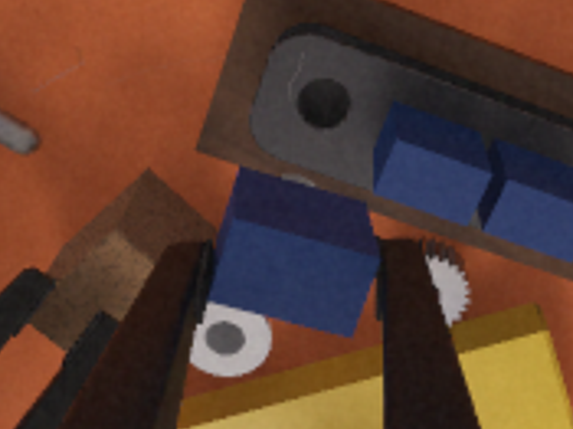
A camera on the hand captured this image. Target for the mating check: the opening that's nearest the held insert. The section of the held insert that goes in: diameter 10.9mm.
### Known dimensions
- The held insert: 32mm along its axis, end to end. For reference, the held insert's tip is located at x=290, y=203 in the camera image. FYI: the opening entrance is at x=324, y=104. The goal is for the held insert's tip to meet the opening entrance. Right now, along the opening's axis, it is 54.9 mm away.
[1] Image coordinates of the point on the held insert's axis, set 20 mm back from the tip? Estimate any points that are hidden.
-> x=292, y=246
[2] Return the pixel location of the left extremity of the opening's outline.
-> x=298, y=100
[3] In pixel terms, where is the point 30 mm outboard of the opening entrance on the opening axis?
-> x=318, y=154
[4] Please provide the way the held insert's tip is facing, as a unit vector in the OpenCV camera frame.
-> [-0.12, -0.33, 0.94]
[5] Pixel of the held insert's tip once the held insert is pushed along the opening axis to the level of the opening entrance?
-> x=308, y=99
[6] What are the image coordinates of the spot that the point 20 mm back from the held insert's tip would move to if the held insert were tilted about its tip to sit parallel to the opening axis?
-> x=281, y=258
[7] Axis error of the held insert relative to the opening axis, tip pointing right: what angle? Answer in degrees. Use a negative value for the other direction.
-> -4
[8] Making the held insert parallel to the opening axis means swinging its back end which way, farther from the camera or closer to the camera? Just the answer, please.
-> Farther
